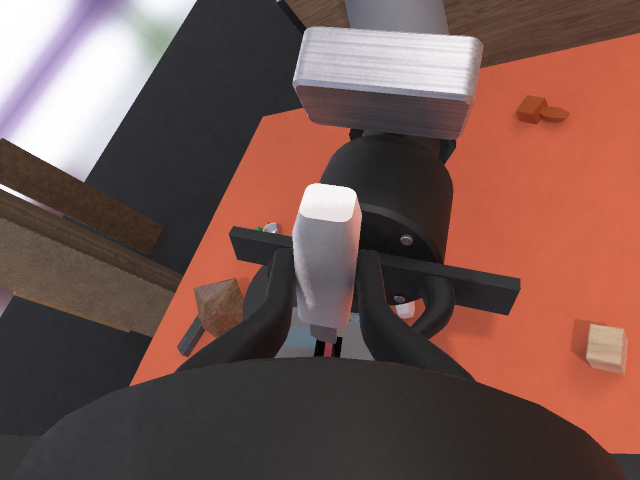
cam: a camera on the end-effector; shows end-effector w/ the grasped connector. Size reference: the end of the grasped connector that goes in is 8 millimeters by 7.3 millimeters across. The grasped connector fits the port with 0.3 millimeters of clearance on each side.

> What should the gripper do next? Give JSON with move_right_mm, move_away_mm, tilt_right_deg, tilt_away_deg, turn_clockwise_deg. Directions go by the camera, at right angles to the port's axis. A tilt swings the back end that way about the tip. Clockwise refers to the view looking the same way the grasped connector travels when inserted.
{"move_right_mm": 0.0, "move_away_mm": 0.0, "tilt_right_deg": -4, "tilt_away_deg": 1, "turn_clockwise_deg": -2}

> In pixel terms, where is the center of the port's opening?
(328, 348)

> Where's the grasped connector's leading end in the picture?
(325, 328)

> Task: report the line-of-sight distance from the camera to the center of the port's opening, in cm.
12.8 cm

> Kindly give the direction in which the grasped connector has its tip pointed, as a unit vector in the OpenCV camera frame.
[-0.01, 0.67, 0.74]

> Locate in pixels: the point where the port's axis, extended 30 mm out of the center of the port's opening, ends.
(320, 292)

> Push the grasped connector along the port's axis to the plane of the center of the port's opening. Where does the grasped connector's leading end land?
(327, 348)

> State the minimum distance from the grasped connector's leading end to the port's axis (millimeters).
0.0
